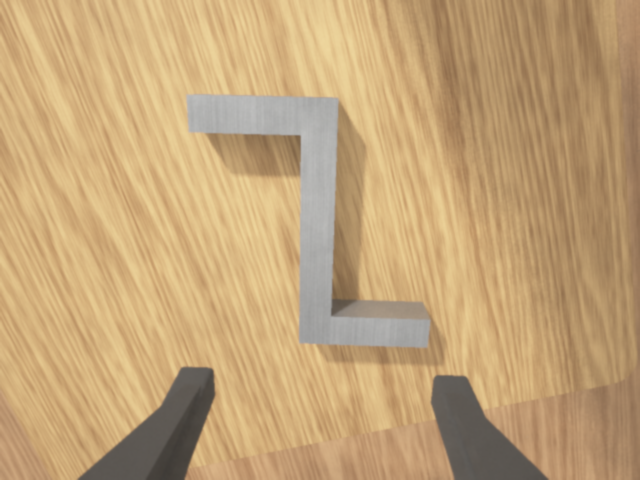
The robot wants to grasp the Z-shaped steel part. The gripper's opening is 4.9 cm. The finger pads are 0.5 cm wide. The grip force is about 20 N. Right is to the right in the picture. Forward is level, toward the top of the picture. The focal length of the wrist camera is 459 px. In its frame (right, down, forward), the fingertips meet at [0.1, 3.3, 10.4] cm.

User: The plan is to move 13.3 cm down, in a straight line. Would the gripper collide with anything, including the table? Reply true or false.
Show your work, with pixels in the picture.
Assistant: Path of the gripper's tip: [322, 385] to [327, 221]
Height above the table: 12.6 cm to -0.8 cm
After 12.6 cm, a finger hits the table at [391, 220].
Answer: true

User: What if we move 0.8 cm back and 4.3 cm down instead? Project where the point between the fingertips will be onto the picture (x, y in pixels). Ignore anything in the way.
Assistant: [325, 324]

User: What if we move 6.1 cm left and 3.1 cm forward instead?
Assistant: [30, 254]

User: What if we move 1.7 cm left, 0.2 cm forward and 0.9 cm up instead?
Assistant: [241, 400]

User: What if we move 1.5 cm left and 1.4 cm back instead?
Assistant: [261, 434]

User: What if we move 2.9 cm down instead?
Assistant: [324, 323]
